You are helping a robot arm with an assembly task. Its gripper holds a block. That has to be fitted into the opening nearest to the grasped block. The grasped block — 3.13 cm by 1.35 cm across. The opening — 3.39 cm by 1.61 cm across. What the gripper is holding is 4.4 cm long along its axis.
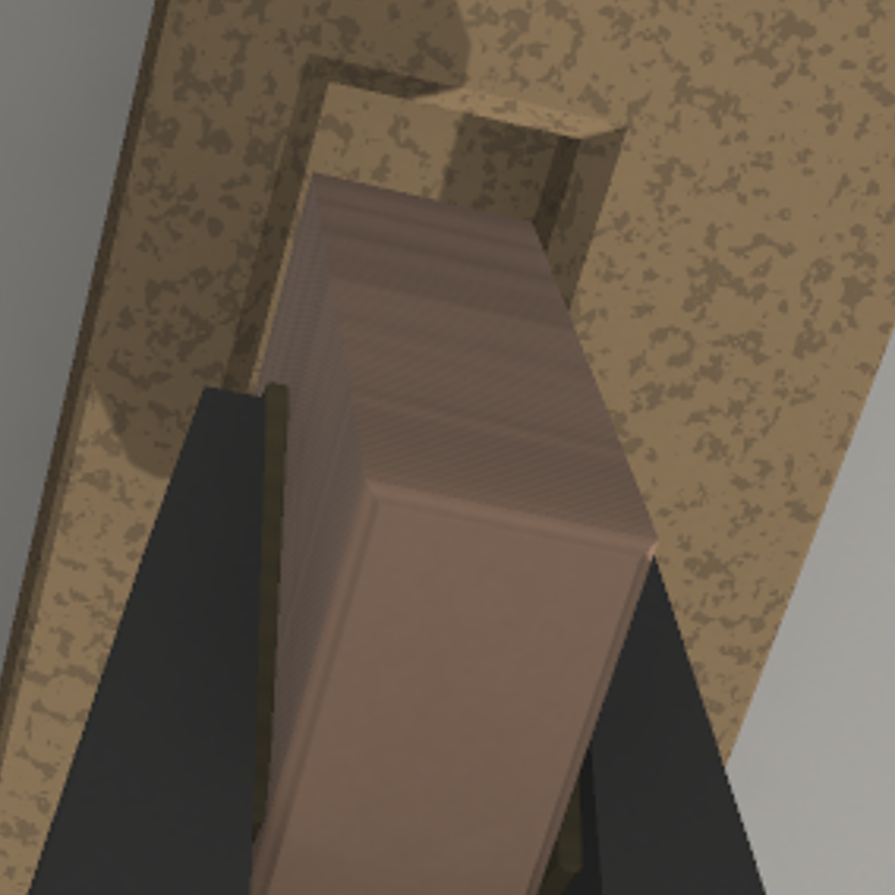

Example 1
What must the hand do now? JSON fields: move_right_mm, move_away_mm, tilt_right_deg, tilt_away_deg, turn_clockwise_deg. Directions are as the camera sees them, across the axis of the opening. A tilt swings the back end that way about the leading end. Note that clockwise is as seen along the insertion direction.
{"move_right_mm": 2.8, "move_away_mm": -1.3, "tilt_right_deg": 1, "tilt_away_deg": 2, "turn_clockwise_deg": 0}
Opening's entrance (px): (388, 372)
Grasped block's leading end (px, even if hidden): (355, 427)
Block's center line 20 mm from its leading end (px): (381, 574)
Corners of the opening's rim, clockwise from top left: (332, 92), (587, 149), (439, 622), (203, 580)
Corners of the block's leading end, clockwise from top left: (321, 183), (513, 227), (387, 650), (207, 615)
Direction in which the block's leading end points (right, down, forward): [-0.08, -0.44, 0.89]
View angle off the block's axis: 24°
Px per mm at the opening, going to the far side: 14.4
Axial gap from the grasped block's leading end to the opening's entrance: 3.9 mm
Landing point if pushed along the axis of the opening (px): (349, 401)
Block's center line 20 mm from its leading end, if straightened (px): (392, 583)
